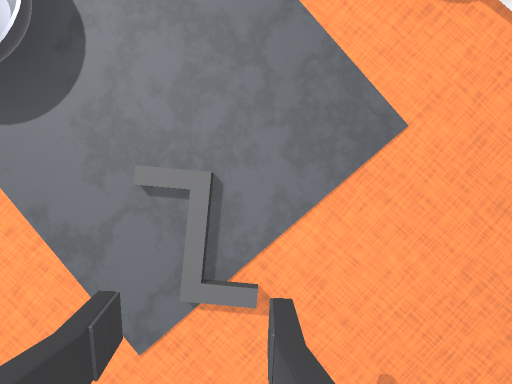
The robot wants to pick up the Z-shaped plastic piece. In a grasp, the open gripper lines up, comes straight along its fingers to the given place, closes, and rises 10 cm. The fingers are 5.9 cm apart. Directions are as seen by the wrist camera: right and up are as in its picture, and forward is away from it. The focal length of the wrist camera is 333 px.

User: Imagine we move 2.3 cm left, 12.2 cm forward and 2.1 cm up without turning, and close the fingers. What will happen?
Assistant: It's held firmly, and lifts cleanly.

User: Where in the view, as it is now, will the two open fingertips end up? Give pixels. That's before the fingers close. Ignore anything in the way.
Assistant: (155, 229) and (232, 232)

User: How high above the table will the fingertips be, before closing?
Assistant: 0.7 cm

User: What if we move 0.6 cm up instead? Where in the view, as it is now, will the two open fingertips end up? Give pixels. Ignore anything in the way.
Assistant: (121, 299) and (268, 305)

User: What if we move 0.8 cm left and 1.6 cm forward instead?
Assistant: (118, 302) and (249, 307)

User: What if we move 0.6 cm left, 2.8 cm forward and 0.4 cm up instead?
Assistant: (133, 285) and (254, 290)

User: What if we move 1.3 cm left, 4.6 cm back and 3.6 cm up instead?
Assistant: (0, 245) and (224, 254)

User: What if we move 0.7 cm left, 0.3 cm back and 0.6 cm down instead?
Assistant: (101, 334) and (251, 340)

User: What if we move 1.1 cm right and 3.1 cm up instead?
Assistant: (149, 239) and (296, 245)

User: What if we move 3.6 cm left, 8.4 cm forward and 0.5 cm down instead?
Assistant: (119, 275) and (209, 279)

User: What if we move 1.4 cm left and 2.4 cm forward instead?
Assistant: (113, 296) and (237, 301)
